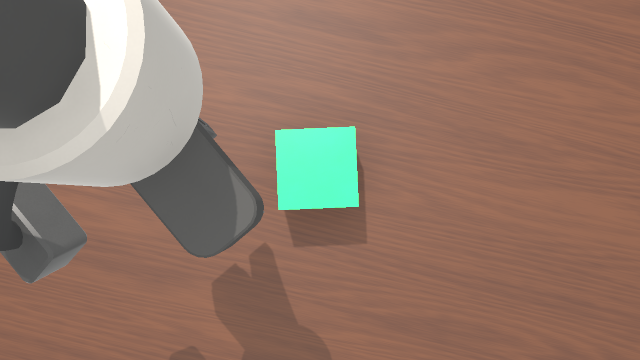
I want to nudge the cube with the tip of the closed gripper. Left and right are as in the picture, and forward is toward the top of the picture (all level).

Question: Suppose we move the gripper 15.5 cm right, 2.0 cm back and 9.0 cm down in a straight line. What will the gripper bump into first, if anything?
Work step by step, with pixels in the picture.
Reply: Path of the gripper's tip: (202, 139) to (420, 176)
Height above the table: 15.9 cm to 6.9 cm
Nothing is in the way.
Answer: Nothing
